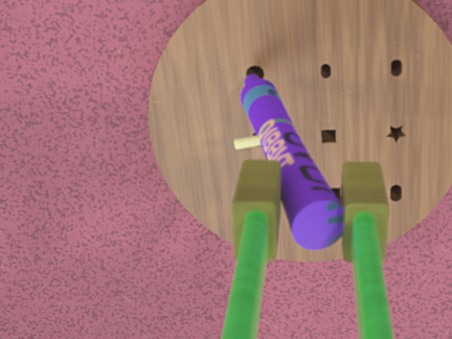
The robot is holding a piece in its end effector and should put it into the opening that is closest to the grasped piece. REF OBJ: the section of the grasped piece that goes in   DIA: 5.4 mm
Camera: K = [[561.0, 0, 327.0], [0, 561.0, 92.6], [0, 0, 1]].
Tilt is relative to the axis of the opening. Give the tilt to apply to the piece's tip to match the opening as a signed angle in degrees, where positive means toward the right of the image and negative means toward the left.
+15°
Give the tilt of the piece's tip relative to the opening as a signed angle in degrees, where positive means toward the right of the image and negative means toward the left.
-15°
